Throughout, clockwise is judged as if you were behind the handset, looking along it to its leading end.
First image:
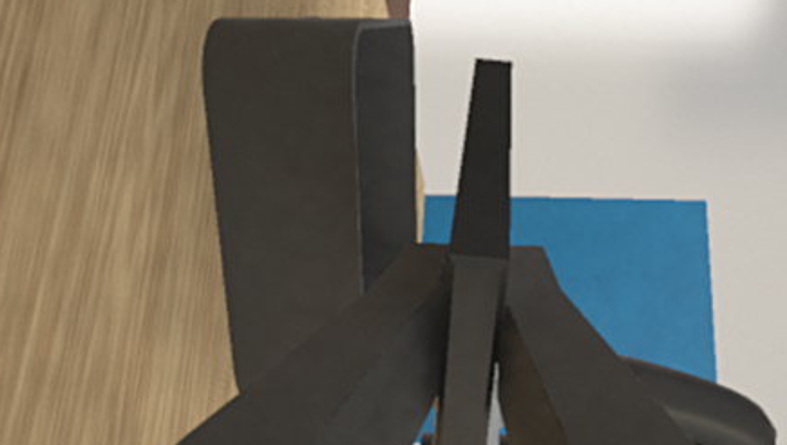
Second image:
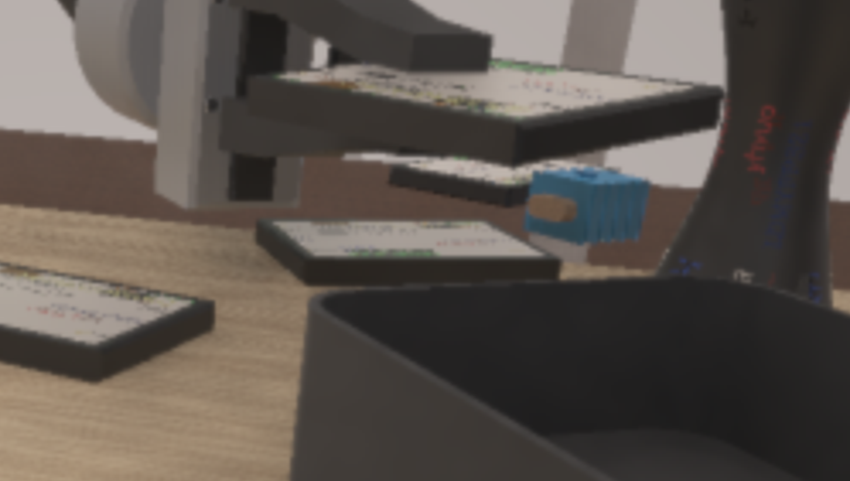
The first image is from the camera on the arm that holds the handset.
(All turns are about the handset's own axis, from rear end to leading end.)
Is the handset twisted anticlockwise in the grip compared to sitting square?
no
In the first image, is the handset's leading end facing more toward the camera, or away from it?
away
